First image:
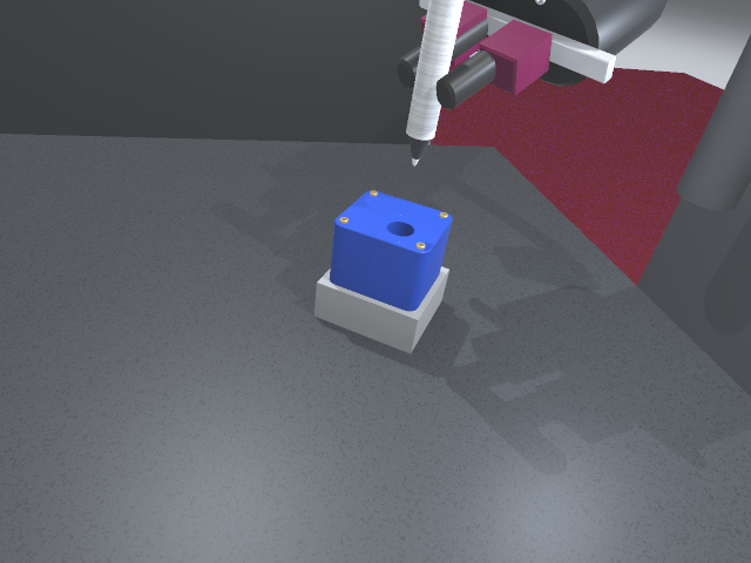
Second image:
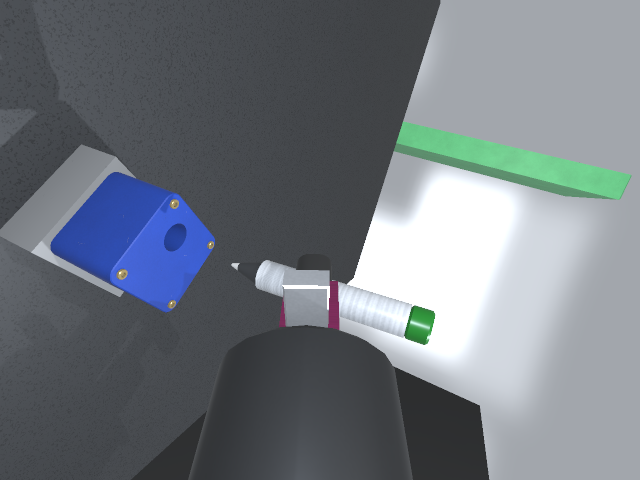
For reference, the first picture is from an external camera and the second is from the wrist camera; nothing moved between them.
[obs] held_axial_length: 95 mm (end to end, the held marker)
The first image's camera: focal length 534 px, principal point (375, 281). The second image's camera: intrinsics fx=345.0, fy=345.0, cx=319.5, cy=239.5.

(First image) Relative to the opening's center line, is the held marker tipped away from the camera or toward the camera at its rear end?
toward

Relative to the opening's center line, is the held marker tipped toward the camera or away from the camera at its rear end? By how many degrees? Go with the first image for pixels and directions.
toward, 5 deg

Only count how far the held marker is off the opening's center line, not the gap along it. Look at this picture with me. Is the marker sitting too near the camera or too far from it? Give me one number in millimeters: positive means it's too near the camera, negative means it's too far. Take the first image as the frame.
-1.4 mm

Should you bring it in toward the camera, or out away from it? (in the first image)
In toward the camera

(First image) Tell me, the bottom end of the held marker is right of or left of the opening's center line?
right

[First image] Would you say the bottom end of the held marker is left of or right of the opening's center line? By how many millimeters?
right, 1.2 mm
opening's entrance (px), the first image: (400, 228)
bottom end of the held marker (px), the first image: (414, 165)
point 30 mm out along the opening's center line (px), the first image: (409, 178)
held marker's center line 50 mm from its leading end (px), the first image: (433, 65)
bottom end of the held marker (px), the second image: (232, 264)
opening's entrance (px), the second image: (175, 237)
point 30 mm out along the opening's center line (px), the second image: (222, 257)
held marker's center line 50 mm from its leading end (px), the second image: (327, 295)
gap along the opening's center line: 37.1 mm
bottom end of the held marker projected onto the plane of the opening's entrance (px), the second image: (173, 239)
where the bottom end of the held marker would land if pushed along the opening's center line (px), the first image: (403, 228)

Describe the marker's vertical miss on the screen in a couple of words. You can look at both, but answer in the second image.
Too far down

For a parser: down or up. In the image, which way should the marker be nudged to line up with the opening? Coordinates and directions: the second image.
up
